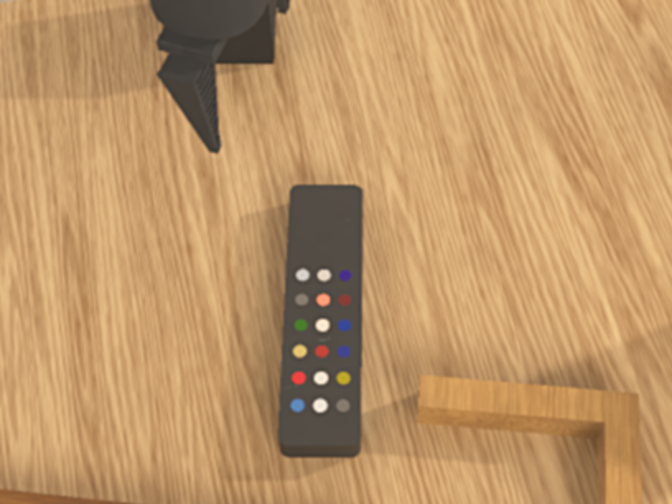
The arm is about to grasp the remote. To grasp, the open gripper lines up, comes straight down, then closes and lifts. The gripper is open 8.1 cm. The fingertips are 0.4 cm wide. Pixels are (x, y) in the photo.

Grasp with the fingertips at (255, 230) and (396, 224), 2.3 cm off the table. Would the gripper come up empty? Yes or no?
Yes
